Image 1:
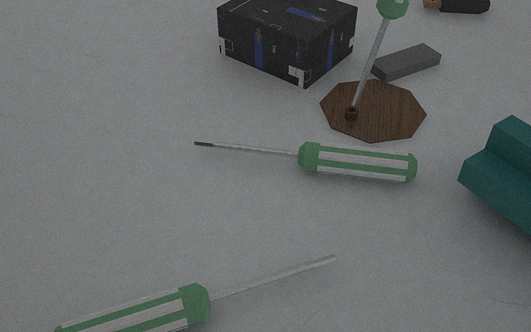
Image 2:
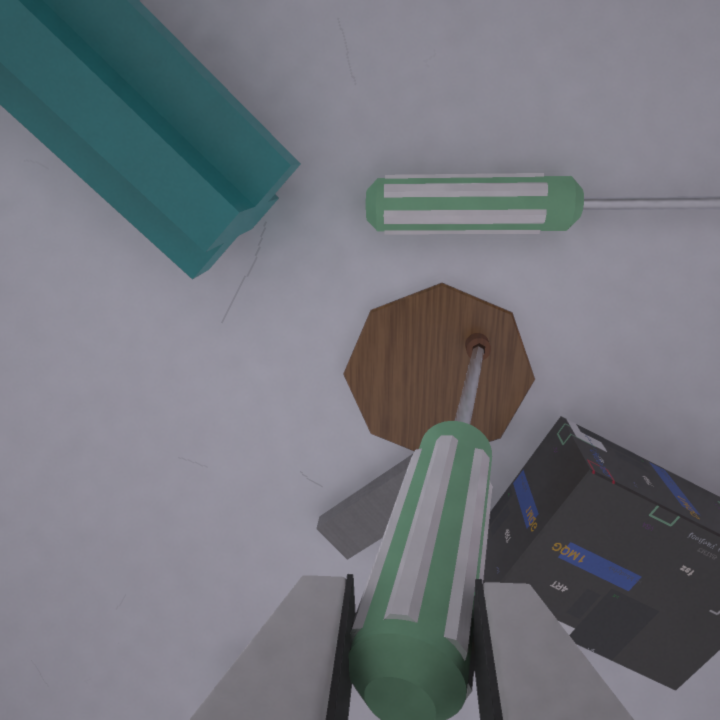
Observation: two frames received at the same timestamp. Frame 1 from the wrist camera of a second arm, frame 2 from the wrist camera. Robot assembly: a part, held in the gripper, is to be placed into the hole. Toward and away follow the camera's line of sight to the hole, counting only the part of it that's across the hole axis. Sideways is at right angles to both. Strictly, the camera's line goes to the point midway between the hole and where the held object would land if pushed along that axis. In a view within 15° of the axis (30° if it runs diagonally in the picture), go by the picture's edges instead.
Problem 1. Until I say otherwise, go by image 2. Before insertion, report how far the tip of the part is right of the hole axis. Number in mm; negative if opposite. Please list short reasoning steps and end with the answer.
Tip at [478, 351], hole at [478, 349]
Gap along the axis ≈ 4.3 mm
Pushed straight in, it lands at [476, 346]
Its miss has a component of 1.1 px left
Scale that way ≈ 3.45 px/mm
Offset = 1.1 / 3.45 = 0.3 mm
Answer: -0.3
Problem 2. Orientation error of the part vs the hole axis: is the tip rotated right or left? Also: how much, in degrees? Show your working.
Tip at [478, 351]
50 mm back along its center line: [459, 437]
If it were straight, that would be at [505, 435]
The difference has a component of 44.8 px left
At about 4.93 px/mm, that's 44.8 / 4.93 = 9.1 mm
Its tail end leans asin(9.1 / 50) = 10° that way, so its tip points right
Answer: 10 deg right
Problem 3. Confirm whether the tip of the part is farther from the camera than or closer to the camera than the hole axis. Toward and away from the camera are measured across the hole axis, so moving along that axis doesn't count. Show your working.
Image 2: tip at [478, 351], hole at [478, 349]
Image 1: tip at [354, 104], hole at [352, 110]
Let g be the gap along the axis, d the offset away from image 2's camera, and s the offset to the right in image 2
s ≈ -0.3 mm
In image 2 it looks 0.5 mm out along the axis: 0.36 g + 0.93 d = 0.5
In image 1 it looks 2.9 mm out along the axis: 0.8 g + 0.55 d - 0.22 s = 2.9
Solving: g = 4.3 mm, d = -1.1 mm
Answer: Closer
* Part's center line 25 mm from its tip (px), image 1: [368, 65]
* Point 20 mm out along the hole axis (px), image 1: [356, 79]
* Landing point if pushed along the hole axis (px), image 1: [353, 111]
